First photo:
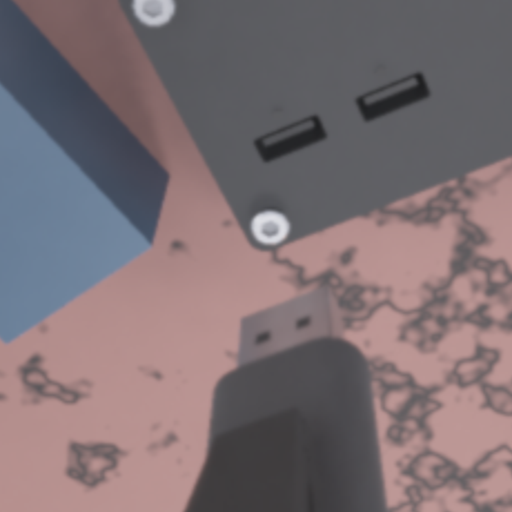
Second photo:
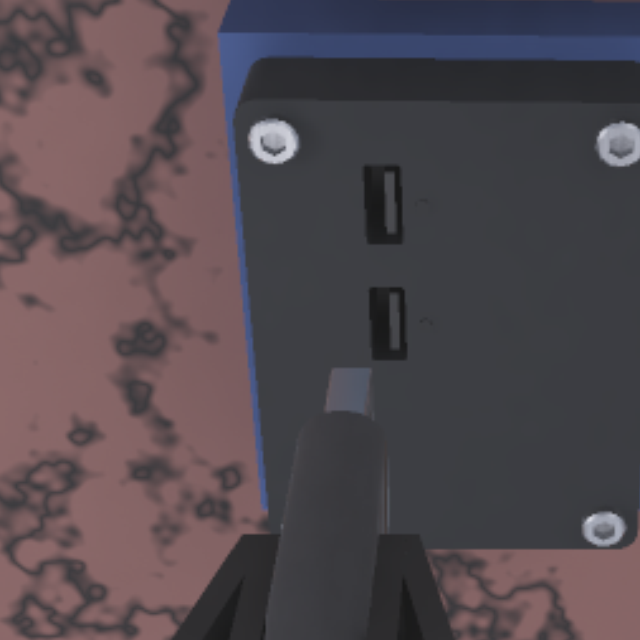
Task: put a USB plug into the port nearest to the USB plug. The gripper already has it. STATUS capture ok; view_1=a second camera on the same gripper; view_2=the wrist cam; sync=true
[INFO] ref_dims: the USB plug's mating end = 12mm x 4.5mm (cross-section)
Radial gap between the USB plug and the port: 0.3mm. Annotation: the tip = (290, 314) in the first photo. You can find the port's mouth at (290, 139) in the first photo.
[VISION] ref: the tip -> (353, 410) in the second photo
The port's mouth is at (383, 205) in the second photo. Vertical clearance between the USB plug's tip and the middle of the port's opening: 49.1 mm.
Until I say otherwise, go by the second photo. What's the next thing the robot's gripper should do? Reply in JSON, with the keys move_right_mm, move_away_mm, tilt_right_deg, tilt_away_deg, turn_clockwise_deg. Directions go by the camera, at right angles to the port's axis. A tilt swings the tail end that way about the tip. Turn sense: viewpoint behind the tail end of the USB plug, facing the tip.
{"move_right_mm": 0.0, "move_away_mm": 0.2, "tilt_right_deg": 0, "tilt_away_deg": 0, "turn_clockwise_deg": 0}

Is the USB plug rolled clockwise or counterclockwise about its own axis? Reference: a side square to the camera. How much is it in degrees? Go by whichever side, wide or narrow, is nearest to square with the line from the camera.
Counterclockwise, 9°

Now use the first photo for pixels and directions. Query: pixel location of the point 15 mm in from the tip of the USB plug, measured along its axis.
(291, 401)

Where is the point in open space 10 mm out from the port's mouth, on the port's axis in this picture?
(290, 165)

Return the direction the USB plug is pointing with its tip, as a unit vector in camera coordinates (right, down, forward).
[0.00, -0.34, 0.94]

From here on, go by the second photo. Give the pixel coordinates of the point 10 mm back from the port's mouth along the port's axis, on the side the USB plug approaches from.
(378, 241)

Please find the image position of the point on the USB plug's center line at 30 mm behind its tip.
(329, 590)

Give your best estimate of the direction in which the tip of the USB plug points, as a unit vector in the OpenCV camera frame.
[-0.03, -0.52, 0.86]

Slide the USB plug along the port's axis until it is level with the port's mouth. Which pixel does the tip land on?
(383, 204)

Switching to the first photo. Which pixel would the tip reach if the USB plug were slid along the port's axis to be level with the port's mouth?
(289, 139)
